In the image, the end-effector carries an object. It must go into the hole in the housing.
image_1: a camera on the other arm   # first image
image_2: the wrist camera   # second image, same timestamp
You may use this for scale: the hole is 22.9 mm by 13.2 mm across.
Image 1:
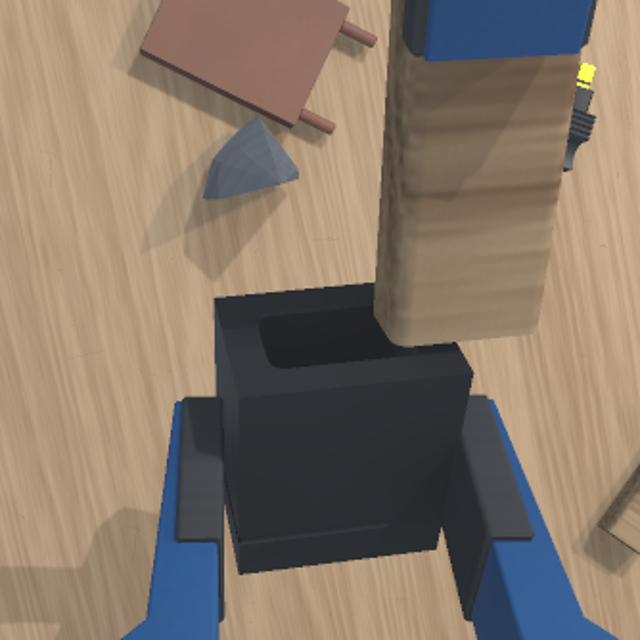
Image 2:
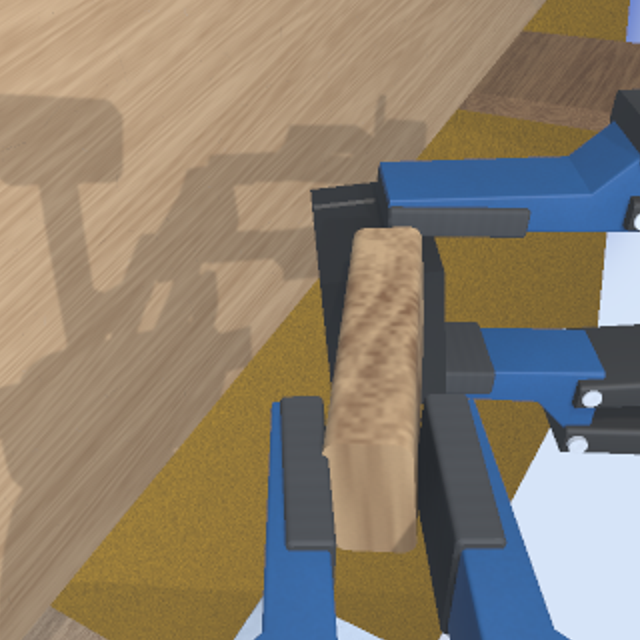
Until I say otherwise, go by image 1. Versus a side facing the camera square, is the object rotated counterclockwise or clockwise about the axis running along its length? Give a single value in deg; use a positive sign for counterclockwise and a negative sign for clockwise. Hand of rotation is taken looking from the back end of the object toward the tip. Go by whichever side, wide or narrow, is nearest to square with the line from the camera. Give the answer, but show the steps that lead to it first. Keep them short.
Across its tip, its midline runs from [381, 327] to [524, 313]
Square to the camera, that would run from [378, 313] to [531, 327]
So it's rolled about 23° counterclockwise
=> 23
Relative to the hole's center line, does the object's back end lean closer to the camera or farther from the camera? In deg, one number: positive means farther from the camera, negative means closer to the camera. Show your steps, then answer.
If it were straight, the object would be seen about 54° from end-on
It's seen about 63° from end-on
Its back end leans 63 - 54 = 9° farther from the camera, so its tip points closer to the camera
=> 9
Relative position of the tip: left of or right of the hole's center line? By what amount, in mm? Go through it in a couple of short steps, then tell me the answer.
Tip at [453, 320], hole at [336, 333]
Gap along the axis ≈ 1.2 mm
Pushed straight in, it lands at [452, 326]
Its miss has a component of 114.2 px right
Scale that way ≈ 6.66 px/mm
Offset = 114.2 / 6.66 = 17.1 mm
=> 17.1 mm right
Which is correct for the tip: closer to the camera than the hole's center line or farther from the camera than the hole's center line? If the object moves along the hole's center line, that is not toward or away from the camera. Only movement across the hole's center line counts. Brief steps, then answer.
Image 1: tip at [453, 320], hole at [336, 333]
Image 2: tip at [389, 277], hole at [386, 345]
Let g be the gap along the axis, d the offset away from image 1's camera, and s the offset to the right in image 1
s ≈ 17.1 mm
In image 1 it looks 3.4 mm out along the axis: 0.79 g + 0.61 d - 0.05 s = 3.4
In image 2 it looks 3.1 mm across the axis (right is positive): -0.89 d + 0.45 s = 3.1
Solving: g = 1.4 mm, d = 5.2 mm
=> Farther
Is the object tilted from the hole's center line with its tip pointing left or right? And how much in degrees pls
3 deg right
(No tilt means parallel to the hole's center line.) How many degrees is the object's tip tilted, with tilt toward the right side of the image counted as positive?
3°
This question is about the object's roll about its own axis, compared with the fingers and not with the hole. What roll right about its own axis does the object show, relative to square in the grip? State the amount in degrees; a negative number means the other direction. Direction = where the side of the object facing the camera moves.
6
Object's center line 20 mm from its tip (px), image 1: [466, 195]
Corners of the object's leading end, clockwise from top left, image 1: [369, 308], [507, 295], [543, 333], [394, 348]
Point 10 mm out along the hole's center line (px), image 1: [341, 279]
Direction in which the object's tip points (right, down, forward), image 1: [0.04, 0.87, 0.49]
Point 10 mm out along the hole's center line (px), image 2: [391, 376]
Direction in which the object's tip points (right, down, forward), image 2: [0.17, -0.59, 0.79]
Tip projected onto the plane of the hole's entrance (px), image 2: [388, 273]
